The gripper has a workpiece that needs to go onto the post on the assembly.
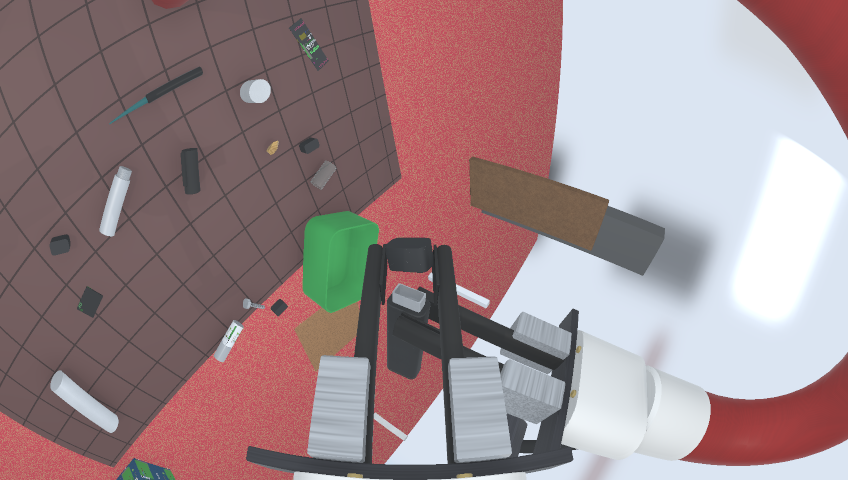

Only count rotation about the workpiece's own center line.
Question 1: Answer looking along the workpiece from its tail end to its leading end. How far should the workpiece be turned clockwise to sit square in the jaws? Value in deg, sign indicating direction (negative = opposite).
-27

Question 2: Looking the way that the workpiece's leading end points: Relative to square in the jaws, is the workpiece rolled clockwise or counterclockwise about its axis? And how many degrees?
Clockwise, 27°

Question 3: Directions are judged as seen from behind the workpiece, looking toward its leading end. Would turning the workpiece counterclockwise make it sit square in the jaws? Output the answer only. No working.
Yes

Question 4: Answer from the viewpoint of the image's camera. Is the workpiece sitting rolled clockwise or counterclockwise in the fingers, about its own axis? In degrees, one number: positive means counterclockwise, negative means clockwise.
-27
